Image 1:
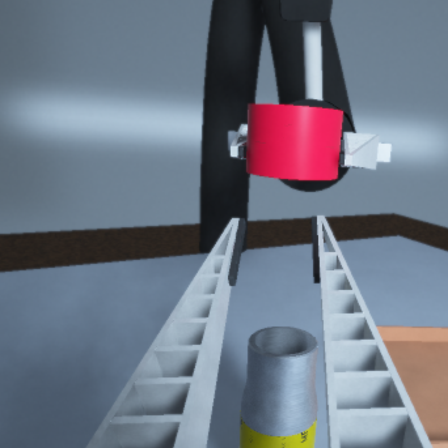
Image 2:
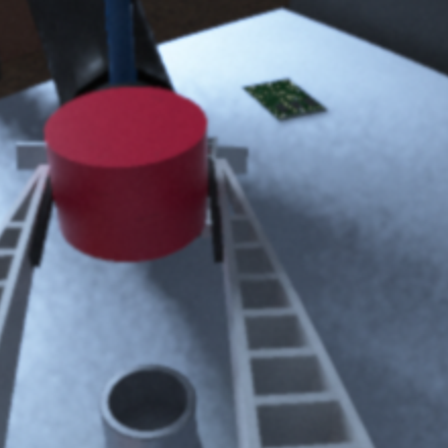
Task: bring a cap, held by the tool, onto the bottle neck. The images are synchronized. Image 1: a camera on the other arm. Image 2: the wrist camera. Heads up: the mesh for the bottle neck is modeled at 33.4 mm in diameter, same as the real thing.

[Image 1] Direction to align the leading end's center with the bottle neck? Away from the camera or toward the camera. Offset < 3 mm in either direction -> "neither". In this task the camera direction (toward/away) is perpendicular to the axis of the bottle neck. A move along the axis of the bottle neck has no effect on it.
neither
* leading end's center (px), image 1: (291, 174)
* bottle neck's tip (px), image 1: (283, 340)
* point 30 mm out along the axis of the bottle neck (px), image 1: (286, 281)
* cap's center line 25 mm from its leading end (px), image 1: (295, 114)
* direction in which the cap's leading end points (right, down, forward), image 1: [-0.07, 0.96, 0.27]
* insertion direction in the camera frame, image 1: [-0.07, 0.96, 0.27]
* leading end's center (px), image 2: (132, 214)
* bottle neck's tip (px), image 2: (147, 399)
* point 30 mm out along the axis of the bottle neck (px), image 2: (141, 339)
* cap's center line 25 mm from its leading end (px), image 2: (126, 131)
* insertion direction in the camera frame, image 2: [0.02, 0.80, 0.61]
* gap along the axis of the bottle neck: 78 mm
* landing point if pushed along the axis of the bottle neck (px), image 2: (149, 401)
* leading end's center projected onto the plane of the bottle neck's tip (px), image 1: (282, 339)
